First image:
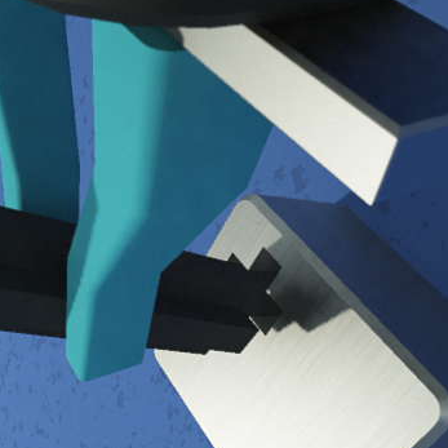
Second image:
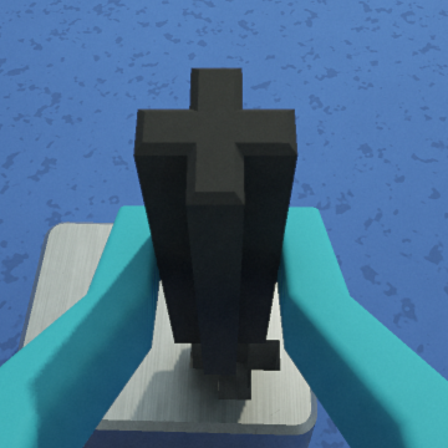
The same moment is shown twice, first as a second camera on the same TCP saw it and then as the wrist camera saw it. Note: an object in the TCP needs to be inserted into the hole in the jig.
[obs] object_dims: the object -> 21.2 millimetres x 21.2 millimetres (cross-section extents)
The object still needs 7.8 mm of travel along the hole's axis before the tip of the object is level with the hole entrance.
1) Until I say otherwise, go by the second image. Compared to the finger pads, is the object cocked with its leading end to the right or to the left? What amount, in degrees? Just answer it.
1 degree right

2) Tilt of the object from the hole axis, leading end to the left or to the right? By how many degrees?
0 degrees

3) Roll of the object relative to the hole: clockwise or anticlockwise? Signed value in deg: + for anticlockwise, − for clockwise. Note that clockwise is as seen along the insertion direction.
1

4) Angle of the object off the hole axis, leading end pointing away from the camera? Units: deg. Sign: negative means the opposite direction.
9

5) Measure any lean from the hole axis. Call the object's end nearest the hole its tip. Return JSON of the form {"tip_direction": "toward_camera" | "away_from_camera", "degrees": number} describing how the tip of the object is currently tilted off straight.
{"tip_direction": "away_from_camera", "degrees": 9}

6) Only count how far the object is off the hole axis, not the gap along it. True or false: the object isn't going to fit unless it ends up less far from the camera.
True

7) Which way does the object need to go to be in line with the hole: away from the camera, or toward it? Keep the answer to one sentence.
It needs to go toward the camera.
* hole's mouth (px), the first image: (248, 293)
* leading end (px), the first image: (227, 311)
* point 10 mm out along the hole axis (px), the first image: (217, 292)
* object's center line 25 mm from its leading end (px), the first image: (149, 297)
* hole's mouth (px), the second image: (235, 353)
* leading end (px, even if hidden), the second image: (220, 329)
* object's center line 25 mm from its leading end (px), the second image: (219, 293)
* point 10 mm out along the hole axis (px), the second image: (236, 335)
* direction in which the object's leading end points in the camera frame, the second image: [0.00, 0.57, 0.82]
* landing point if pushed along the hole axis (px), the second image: (220, 343)
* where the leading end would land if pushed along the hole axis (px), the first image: (251, 311)

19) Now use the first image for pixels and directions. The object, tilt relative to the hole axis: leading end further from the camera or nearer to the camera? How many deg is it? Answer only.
6 degrees further

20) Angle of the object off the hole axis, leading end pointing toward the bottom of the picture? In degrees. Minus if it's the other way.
7

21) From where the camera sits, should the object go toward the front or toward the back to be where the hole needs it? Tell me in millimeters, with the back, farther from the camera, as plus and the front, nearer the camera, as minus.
+1.3 mm

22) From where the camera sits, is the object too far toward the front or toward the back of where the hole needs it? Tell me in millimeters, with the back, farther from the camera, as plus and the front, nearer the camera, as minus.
-1.3 mm
